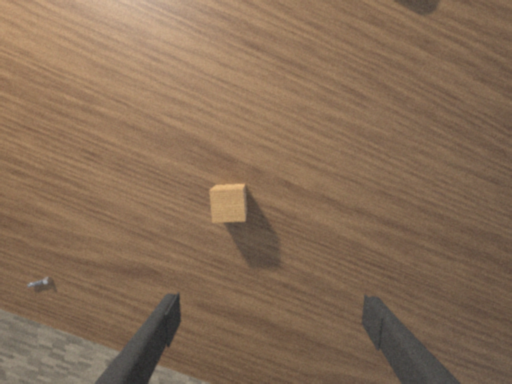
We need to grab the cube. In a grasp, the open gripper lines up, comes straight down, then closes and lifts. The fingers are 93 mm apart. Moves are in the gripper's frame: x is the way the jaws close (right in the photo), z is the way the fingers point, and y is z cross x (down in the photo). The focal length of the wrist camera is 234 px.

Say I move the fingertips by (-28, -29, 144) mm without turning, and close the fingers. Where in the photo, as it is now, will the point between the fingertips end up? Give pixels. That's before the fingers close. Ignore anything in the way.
(239, 195)

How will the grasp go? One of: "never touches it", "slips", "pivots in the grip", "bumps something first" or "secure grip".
secure grip

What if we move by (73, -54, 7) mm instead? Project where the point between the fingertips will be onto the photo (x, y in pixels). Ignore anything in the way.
(420, 202)

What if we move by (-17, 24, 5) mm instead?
(239, 341)

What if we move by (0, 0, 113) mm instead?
(265, 231)

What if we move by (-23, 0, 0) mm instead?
(226, 307)

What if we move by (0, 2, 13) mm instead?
(269, 296)

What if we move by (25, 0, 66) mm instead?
(299, 252)

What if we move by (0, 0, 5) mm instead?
(270, 301)

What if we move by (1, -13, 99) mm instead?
(267, 222)
